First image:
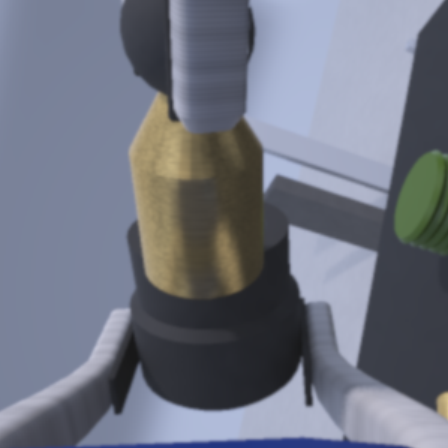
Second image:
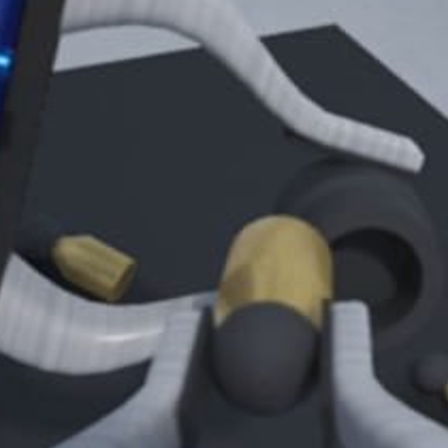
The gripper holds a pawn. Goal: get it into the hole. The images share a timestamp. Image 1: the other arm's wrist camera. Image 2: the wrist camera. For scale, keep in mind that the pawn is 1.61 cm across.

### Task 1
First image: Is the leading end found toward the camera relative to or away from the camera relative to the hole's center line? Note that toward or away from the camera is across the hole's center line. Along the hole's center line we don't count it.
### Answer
toward
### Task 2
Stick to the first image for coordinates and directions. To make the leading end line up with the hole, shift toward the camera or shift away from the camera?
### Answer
away
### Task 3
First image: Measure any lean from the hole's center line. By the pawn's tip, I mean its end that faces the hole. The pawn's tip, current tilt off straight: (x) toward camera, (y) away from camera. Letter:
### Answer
y
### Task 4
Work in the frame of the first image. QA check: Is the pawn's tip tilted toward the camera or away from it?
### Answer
The tip is tilted 6° away from the camera.
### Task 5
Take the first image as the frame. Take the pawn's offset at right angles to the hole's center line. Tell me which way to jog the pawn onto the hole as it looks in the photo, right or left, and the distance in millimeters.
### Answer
Right, 1.1 millimeters
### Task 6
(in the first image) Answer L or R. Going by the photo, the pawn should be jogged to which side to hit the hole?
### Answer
R
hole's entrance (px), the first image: (208, 226)
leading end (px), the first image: (204, 265)
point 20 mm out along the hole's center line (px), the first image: (195, 98)
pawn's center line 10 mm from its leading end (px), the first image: (200, 201)
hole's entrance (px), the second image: (367, 281)
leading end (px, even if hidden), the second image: (280, 264)
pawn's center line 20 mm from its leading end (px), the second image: (272, 320)
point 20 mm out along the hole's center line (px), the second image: (388, 336)
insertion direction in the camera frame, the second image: [-0.15, -0.40, 0.91]
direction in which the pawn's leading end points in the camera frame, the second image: [-0.03, -0.41, 0.91]
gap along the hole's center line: 1.0 mm
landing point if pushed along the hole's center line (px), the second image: (279, 262)
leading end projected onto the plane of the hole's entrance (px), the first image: (205, 271)
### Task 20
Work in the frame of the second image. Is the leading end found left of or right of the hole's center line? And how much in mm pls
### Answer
left, 12.4 mm
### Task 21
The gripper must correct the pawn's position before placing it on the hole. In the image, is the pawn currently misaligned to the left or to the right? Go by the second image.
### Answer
To the left
